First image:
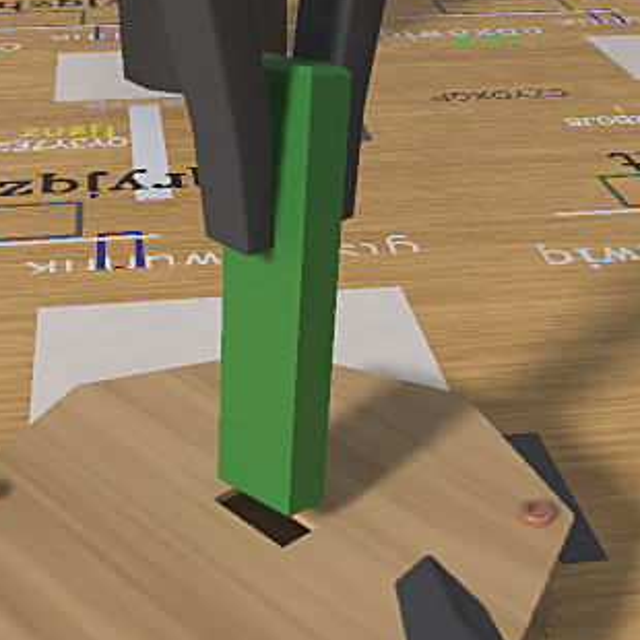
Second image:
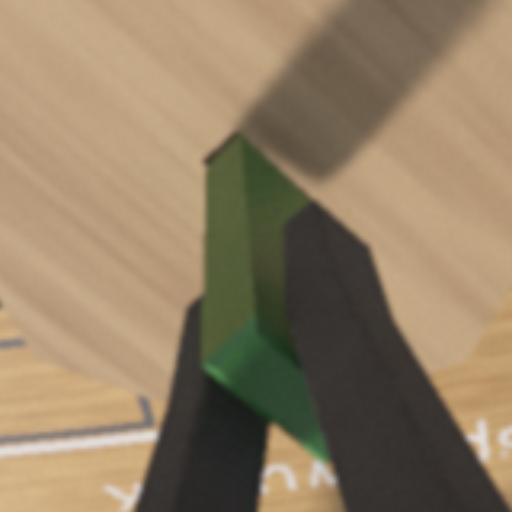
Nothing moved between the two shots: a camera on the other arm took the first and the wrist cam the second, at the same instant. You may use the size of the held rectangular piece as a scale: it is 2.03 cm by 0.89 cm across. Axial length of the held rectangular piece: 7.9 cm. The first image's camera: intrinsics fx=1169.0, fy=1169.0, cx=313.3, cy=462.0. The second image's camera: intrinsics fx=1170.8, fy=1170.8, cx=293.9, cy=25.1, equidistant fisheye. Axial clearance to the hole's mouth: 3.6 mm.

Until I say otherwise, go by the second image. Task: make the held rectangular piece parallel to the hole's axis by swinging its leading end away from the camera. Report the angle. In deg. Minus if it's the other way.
-10
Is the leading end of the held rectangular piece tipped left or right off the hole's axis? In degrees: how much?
Left, 2°
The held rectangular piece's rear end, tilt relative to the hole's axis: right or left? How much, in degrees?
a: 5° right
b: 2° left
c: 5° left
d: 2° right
d
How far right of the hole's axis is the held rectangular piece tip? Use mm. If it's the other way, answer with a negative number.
0.9
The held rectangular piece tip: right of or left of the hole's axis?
Right
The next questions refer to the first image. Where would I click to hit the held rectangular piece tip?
(269, 495)
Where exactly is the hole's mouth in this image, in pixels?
(264, 513)
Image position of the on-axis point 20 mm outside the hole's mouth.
(263, 426)
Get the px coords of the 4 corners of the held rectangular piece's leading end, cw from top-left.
(226, 483), (251, 474), (313, 507), (288, 517)
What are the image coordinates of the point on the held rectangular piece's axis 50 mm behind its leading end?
(281, 237)
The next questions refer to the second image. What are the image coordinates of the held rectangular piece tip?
(263, 185)
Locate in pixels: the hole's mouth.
(258, 181)
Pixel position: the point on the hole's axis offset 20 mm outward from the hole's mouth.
(258, 237)
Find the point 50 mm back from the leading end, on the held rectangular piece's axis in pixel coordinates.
(277, 297)
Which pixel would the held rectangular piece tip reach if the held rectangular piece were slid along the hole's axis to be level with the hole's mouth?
(263, 176)
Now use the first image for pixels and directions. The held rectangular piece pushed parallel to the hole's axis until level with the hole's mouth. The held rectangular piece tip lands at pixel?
(269, 510)
